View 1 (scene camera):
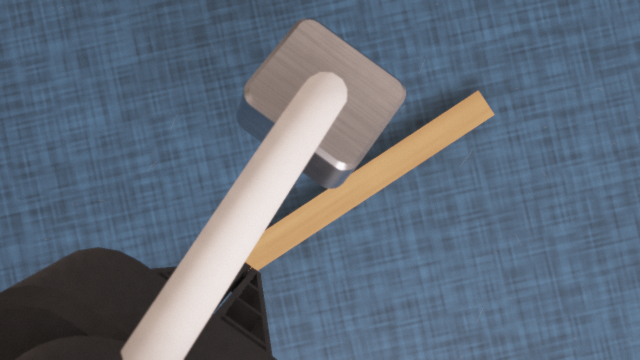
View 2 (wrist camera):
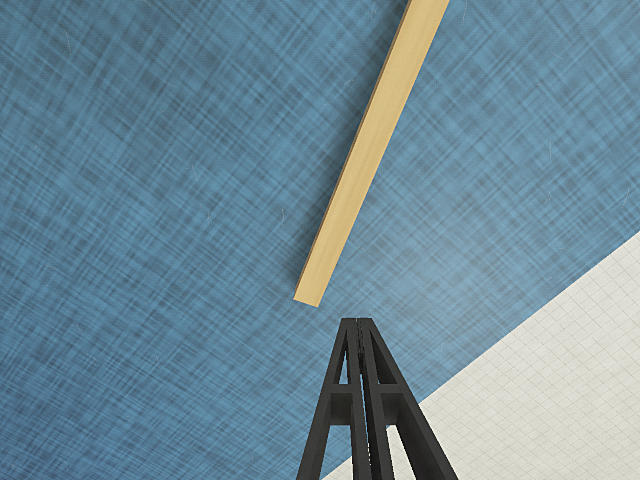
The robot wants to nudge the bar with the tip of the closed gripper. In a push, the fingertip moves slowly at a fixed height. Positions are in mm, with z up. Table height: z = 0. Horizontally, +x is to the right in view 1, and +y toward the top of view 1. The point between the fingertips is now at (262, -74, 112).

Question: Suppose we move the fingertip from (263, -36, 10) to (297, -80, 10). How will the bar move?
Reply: It slides, and turns counterclockwise by about 25° (seen from above).
